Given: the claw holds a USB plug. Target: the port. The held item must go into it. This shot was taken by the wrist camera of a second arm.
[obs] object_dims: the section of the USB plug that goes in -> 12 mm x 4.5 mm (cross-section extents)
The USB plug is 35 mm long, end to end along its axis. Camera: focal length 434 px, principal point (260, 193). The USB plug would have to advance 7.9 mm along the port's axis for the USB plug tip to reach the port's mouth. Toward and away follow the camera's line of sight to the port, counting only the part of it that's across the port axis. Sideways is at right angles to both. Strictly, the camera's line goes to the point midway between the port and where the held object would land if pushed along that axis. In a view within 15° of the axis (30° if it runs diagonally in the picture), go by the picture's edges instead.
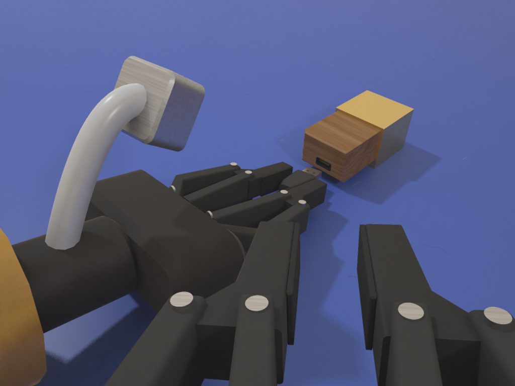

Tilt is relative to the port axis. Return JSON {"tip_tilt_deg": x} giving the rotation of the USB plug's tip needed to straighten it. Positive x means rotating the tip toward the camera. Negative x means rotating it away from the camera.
{"tip_tilt_deg": 8.5}
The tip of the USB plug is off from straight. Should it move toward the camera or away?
toward
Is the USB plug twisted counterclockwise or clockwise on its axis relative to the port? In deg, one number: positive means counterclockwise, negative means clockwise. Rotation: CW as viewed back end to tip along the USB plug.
5.8
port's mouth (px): (323, 163)
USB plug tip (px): (314, 171)
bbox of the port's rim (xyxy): [316, 157, 330, 170]
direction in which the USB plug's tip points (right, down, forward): [0.60, -0.43, 0.67]
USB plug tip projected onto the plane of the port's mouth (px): (321, 167)
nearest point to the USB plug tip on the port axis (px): (316, 168)
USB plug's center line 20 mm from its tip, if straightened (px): (296, 183)
